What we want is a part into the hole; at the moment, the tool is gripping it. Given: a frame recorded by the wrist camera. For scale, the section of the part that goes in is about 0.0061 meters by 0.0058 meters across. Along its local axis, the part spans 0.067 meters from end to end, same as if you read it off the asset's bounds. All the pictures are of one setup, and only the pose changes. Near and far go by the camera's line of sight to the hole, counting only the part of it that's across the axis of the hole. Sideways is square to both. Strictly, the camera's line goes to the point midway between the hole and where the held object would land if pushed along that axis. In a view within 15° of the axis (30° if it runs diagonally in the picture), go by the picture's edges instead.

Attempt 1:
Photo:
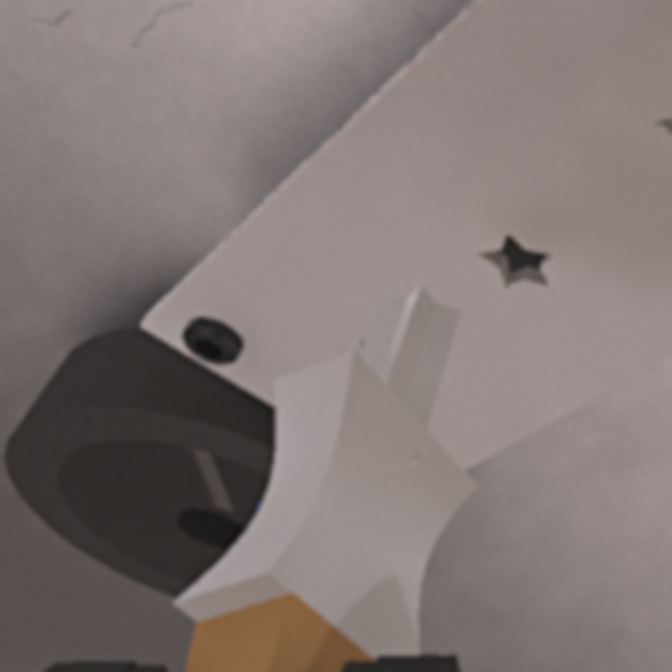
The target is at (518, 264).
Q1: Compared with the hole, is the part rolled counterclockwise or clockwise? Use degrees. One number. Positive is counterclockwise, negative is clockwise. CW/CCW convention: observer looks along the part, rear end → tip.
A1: -18.3

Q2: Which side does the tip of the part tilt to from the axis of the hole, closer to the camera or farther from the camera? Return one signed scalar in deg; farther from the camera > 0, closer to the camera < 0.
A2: +10.0

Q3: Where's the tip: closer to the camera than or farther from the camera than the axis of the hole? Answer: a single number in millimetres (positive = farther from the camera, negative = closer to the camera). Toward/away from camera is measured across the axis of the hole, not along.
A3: -2.2

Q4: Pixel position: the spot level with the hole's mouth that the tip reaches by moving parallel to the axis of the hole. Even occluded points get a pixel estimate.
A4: (462, 221)

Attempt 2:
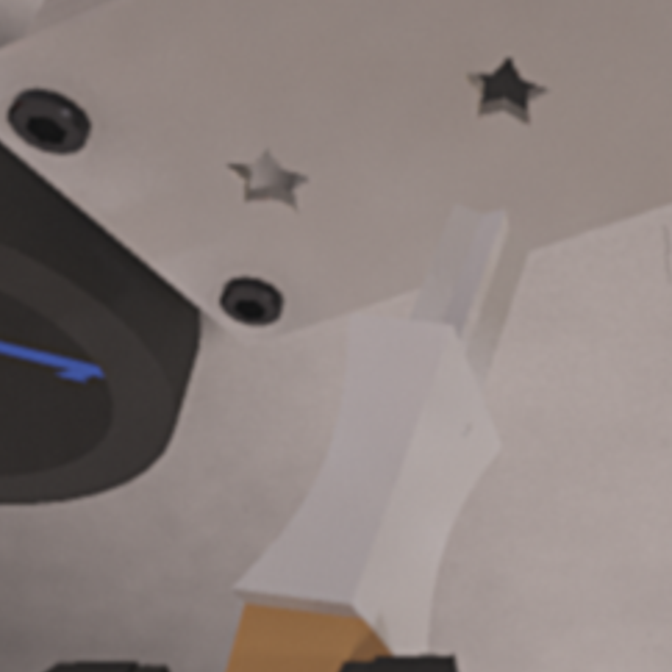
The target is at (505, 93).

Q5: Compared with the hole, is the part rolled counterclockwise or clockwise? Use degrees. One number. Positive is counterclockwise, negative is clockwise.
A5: -20.3

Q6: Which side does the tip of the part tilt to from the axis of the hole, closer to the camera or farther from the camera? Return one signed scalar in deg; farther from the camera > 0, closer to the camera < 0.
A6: -8.0

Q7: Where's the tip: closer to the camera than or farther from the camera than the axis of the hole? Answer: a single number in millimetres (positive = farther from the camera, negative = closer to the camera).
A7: 0.0

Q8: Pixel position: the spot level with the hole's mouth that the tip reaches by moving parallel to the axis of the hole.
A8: (503, 92)

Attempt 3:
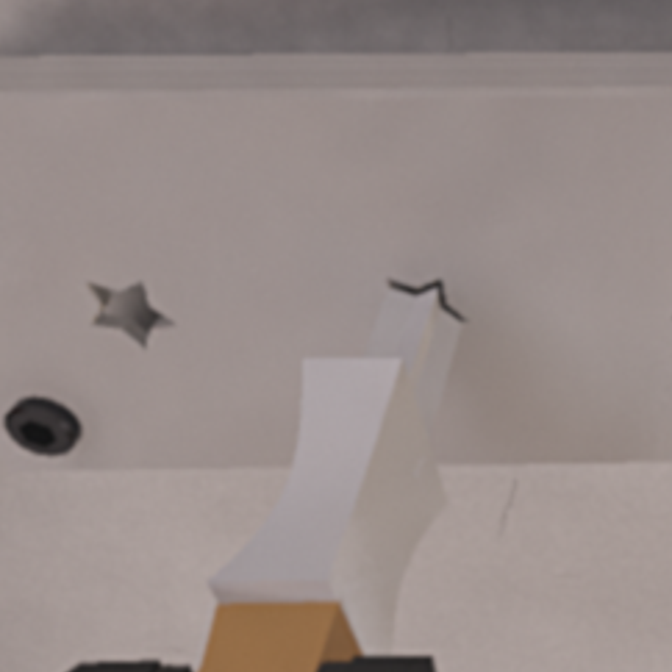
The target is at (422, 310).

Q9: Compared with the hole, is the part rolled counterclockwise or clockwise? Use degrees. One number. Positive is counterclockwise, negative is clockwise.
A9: 0.0

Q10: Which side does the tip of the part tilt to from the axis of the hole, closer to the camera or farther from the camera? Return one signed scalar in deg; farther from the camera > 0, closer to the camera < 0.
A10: -4.7

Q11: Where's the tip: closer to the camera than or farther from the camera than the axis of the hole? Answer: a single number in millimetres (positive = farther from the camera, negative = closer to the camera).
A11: -0.1

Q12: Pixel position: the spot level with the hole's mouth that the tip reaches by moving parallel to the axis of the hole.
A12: (422, 310)

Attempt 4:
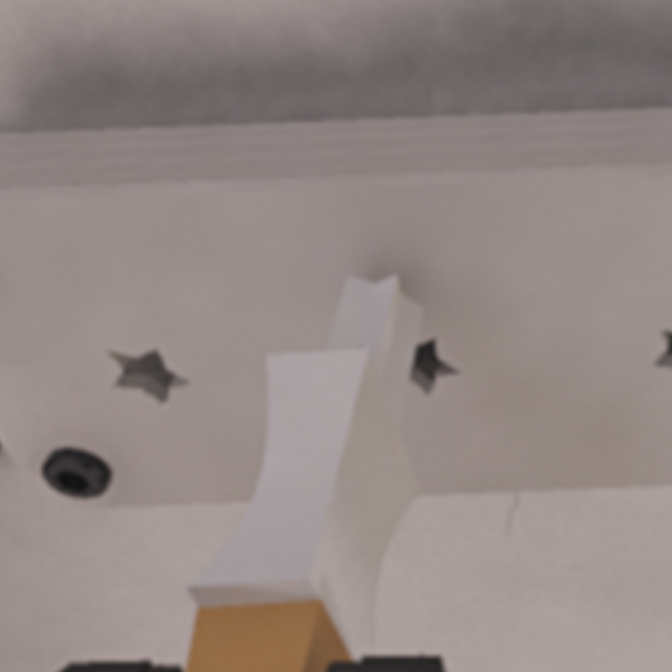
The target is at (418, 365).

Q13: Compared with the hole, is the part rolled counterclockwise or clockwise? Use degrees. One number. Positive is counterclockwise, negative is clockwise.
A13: -1.8

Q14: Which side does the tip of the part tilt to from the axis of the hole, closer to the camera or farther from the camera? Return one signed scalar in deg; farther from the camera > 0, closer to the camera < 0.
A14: -0.4

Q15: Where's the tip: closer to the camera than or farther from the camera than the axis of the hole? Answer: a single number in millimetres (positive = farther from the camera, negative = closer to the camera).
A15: -7.5

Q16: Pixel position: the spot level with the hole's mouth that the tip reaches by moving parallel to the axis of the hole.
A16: (388, 283)

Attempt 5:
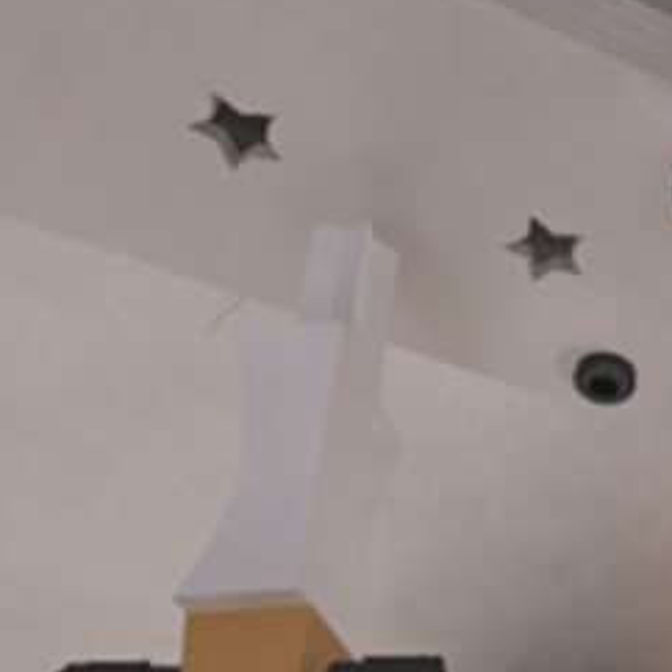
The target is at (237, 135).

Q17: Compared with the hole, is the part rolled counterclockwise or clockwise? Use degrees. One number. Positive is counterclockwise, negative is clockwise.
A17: +27.1

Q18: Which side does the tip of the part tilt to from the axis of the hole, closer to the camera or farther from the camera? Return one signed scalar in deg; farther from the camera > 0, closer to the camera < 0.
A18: -1.7

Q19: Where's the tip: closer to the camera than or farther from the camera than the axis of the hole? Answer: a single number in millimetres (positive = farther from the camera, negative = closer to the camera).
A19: +1.0

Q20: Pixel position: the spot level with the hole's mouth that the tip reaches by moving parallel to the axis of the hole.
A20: (367, 212)

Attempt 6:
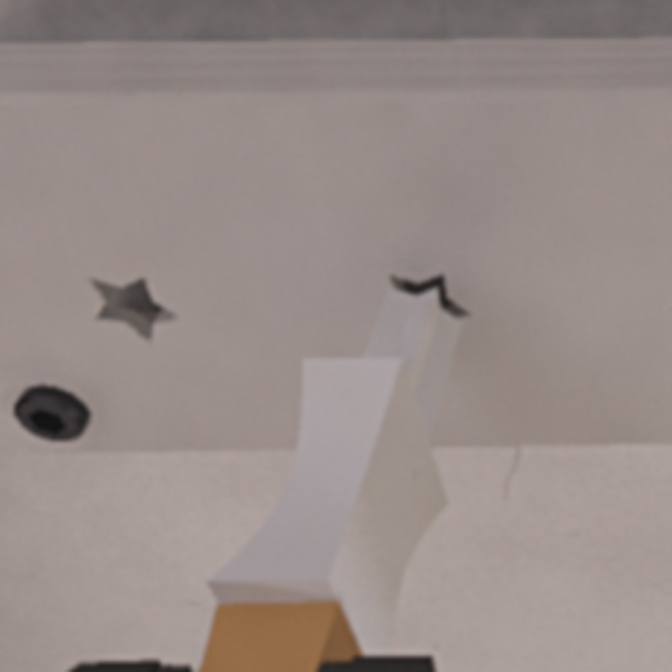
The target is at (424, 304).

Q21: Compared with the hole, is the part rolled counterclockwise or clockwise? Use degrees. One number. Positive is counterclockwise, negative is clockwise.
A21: 0.0

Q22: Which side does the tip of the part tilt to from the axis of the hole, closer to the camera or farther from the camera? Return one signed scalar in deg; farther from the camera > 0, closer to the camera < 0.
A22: 0.0

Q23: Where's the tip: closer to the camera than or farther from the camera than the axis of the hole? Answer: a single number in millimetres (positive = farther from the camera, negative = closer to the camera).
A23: 0.0

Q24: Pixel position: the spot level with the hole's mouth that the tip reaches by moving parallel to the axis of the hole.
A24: (424, 304)
